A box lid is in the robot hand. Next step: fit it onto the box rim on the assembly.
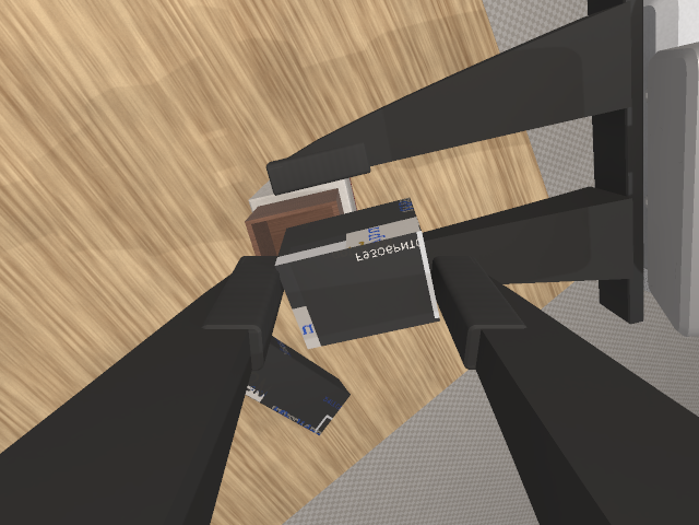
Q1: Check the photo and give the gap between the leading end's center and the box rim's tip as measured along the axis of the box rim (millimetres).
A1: 15.4 mm

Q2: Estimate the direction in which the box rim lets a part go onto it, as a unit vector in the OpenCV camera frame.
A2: [0.00, -0.34, 0.94]

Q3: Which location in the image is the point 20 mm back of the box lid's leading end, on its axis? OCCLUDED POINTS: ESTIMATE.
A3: [360, 292]

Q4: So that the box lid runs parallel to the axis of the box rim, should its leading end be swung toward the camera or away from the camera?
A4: away

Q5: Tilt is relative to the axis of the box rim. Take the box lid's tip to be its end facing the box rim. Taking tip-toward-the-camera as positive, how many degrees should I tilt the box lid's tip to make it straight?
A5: -8 degrees

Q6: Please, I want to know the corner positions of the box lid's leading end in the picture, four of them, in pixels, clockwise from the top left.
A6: [286, 227], [409, 196], [426, 276], [313, 302]

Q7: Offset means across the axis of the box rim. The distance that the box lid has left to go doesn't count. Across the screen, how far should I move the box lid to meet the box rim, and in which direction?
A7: 17.5 mm to the left

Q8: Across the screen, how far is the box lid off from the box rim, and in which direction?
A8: 17.5 mm to the right

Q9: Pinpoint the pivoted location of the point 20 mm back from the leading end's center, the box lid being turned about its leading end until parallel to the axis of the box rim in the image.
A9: [360, 281]

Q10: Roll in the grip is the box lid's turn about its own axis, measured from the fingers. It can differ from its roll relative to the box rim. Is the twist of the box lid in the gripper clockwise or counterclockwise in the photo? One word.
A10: counterclockwise

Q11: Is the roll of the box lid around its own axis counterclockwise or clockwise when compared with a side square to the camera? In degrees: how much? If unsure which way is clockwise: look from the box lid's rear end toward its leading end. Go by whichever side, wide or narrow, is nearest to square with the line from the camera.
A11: counterclockwise, 12°

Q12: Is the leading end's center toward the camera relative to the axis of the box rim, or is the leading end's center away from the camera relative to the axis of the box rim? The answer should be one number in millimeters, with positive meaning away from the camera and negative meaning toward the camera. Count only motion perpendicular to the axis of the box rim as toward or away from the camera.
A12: -4.7

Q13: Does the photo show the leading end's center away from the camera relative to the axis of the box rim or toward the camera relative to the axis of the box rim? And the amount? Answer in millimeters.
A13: toward, 4.7 mm

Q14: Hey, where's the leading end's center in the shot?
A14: [358, 253]

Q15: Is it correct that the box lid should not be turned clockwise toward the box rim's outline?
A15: No

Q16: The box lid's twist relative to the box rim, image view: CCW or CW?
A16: CCW

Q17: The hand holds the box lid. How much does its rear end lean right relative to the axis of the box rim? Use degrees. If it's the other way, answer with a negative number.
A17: 1

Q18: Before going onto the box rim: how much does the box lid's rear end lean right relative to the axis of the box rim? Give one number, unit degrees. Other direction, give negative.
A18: 1

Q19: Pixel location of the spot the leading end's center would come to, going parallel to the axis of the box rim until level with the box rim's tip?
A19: [357, 236]
